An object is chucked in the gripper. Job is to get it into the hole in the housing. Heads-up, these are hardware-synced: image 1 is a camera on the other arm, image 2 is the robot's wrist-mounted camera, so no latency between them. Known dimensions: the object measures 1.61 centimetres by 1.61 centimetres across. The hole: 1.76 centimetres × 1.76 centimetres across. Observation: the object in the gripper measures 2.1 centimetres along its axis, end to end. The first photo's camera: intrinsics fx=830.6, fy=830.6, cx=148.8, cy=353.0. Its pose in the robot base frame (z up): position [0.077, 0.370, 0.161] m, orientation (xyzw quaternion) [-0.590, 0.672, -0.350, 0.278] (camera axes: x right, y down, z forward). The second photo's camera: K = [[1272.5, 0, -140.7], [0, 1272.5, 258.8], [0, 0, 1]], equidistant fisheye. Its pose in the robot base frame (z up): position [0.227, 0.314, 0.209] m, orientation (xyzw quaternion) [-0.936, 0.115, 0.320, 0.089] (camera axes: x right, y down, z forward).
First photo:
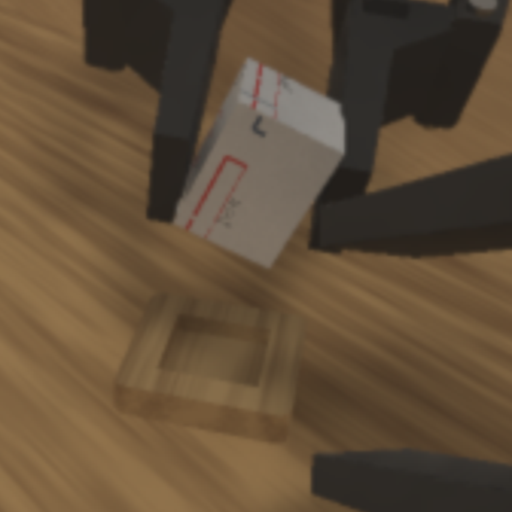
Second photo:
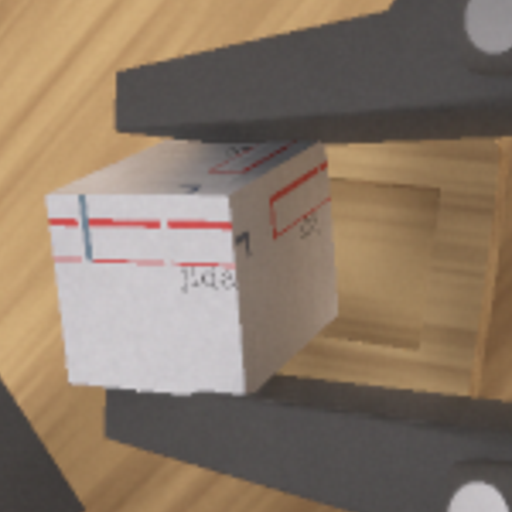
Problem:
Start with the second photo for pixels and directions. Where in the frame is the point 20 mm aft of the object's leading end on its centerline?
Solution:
(151, 291)
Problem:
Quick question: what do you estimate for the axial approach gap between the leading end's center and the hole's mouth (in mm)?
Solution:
27 mm
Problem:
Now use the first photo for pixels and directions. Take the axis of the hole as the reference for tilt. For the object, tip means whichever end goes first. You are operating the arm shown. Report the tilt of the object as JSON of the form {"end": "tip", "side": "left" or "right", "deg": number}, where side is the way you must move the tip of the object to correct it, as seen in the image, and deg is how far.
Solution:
{"end": "tip", "side": "right", "deg": 22}
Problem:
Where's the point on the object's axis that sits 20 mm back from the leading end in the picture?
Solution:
(289, 110)
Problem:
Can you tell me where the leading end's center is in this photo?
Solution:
(226, 219)
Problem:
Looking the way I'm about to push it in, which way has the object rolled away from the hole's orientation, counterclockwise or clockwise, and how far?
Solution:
Counterclockwise, 5°.
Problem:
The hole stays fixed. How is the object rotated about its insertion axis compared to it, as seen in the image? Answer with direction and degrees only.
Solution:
counterclockwise 5 degrees
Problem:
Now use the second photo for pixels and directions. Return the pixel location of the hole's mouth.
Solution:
(354, 259)
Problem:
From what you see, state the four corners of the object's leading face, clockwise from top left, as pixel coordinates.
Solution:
(164, 140), (325, 138), (338, 313), (182, 305)
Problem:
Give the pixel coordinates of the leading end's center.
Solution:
(251, 225)
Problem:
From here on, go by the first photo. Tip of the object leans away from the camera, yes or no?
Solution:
Yes
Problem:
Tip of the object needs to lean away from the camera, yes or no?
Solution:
No
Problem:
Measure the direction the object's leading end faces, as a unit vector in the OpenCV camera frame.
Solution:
[-0.39, 0.67, 0.63]
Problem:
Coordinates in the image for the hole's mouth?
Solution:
(216, 348)
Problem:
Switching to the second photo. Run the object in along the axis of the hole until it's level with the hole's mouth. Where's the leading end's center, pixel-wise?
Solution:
(335, 254)
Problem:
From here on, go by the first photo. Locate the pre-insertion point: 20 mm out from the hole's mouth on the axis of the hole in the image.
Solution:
(226, 250)
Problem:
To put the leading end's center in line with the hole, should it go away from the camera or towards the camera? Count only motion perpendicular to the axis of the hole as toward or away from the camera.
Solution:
away
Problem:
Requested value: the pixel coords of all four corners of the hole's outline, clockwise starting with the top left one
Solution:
(178, 313), (271, 329), (258, 387), (156, 368)
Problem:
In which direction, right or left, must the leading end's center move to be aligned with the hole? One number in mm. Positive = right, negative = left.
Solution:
1
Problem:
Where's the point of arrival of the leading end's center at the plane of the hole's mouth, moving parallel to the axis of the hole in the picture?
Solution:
(211, 355)
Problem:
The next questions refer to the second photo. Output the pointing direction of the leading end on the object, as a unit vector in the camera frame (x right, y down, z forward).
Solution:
[0.64, -0.28, 0.71]
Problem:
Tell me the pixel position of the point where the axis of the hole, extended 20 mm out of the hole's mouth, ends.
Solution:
(296, 239)
